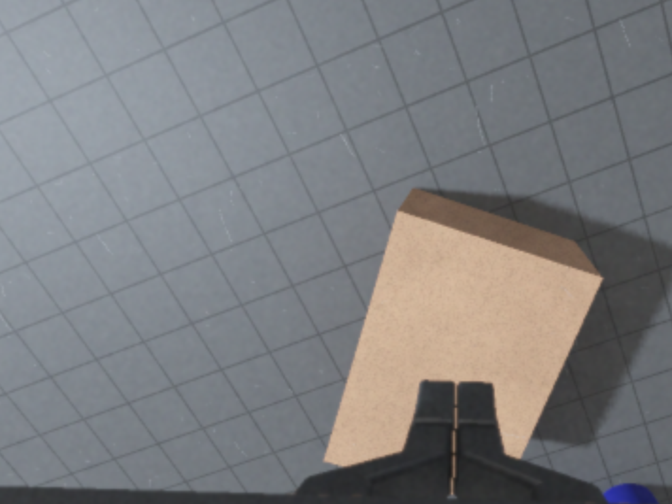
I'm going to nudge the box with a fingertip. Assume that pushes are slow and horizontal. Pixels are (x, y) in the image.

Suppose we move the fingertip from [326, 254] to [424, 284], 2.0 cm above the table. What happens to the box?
It slides, and turns clockwise by about 25° (seen from above).

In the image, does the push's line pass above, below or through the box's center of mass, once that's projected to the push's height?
Above it

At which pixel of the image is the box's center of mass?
[455, 345]
